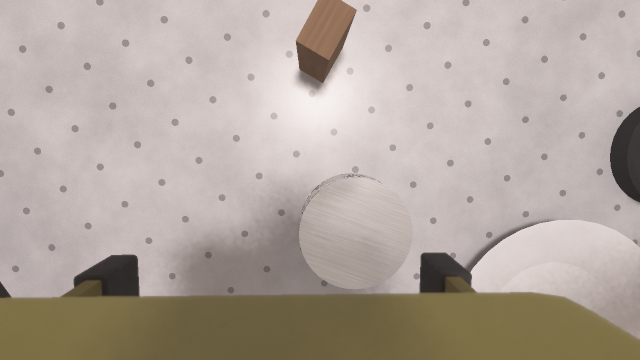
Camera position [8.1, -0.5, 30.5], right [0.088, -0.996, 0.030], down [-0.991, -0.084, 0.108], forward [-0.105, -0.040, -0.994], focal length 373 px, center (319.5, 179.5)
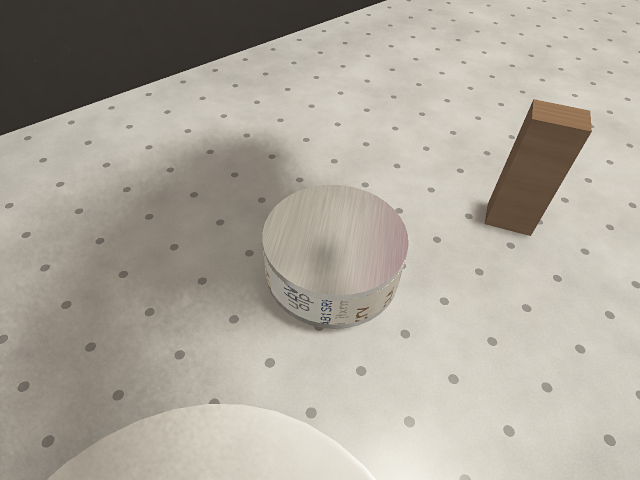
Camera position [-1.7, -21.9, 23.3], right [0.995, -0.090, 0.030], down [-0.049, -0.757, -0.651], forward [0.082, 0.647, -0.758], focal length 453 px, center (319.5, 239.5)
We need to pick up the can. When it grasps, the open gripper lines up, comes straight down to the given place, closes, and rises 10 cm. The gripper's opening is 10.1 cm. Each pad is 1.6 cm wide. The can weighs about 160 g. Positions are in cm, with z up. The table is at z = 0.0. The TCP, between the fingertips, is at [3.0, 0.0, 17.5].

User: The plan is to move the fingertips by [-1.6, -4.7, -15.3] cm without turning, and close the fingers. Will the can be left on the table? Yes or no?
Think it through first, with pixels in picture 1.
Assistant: Open fingertips: [289, 230] and [418, 229]
Their height above the table: 2.2 cm
Way in: clear.
The fingers overlap it by 1.3 cm from their tips.
Width at the pads: 8.4 cm
Once gripped, the pads press on it head-on.
Weight: about 160 g
Center of mass: [353, 228], 0.0 cm horizontally from the middle of where it's gripped
The pads can hold that.
Answer: No
